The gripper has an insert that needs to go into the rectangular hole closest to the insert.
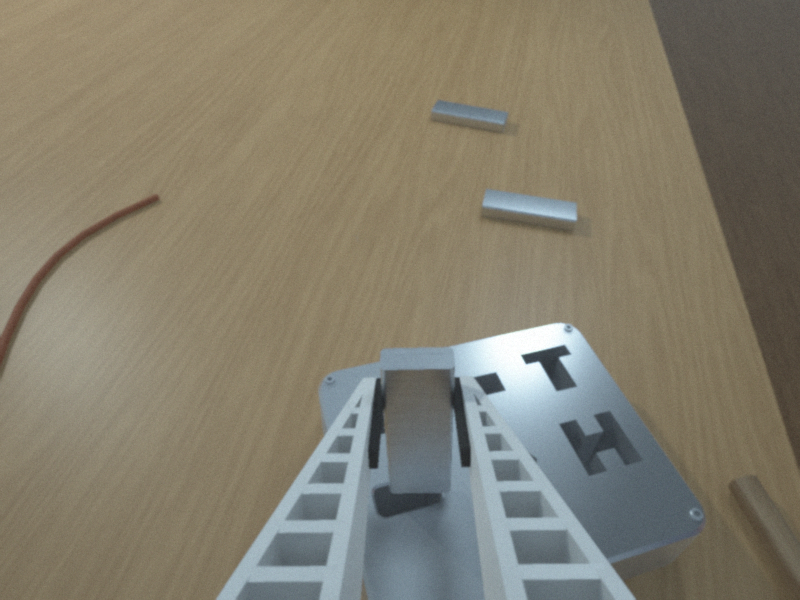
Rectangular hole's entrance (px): [408, 494]
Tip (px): [419, 481]
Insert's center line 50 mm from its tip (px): [417, 377]
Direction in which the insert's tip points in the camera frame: [0.03, 0.80, 0.61]
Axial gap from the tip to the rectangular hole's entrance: 5.0 mm
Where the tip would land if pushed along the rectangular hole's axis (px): [419, 488]
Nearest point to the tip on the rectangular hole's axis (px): [408, 487]
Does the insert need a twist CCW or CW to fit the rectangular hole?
It needs a 17° twist CCW.
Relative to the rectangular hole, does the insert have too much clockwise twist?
Yes.
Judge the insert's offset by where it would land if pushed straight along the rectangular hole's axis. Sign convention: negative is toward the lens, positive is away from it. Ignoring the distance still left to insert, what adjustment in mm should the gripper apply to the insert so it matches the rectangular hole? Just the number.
-2.5
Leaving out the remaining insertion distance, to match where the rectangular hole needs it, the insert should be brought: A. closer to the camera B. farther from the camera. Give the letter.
A
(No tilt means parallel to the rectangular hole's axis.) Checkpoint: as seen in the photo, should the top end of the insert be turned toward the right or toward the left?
right
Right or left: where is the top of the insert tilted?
left
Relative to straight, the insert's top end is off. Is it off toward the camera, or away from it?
away
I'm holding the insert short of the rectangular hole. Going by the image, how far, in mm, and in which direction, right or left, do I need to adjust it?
3.6 mm, left
